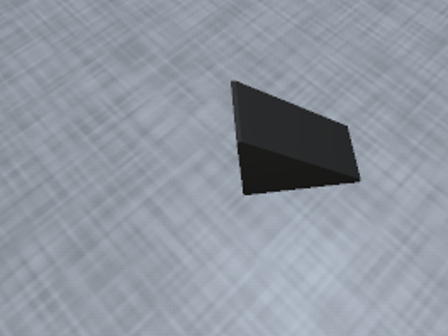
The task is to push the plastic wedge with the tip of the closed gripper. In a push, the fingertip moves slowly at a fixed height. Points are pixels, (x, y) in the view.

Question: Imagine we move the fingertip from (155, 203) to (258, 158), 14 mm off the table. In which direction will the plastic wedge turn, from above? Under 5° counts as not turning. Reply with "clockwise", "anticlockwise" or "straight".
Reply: straight
